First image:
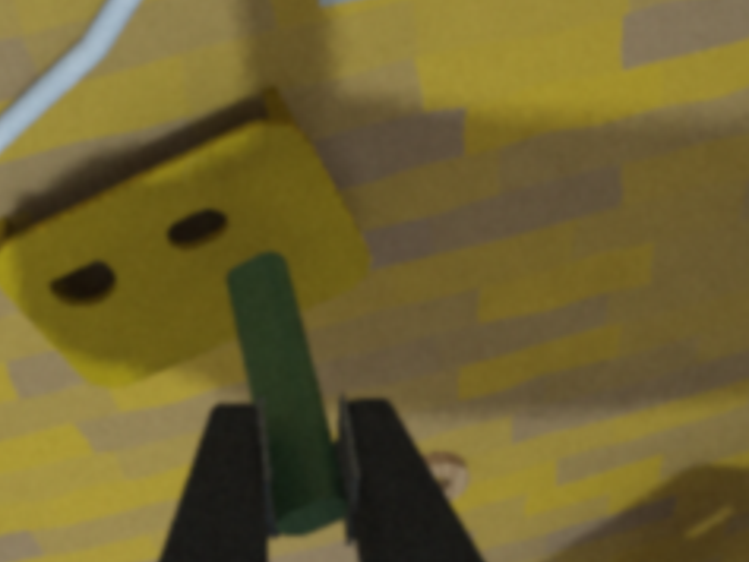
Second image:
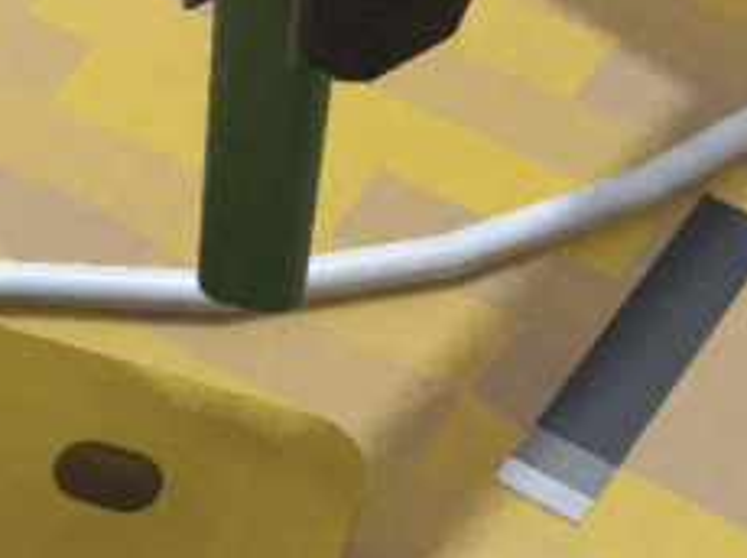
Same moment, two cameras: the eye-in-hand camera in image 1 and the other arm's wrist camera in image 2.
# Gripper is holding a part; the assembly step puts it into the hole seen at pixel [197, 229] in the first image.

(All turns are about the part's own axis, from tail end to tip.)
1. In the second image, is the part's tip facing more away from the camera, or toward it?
away
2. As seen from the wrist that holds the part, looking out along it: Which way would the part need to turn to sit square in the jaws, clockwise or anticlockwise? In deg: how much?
30° clockwise
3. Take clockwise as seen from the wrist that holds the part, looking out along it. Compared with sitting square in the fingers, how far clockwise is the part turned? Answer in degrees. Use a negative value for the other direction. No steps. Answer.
-30
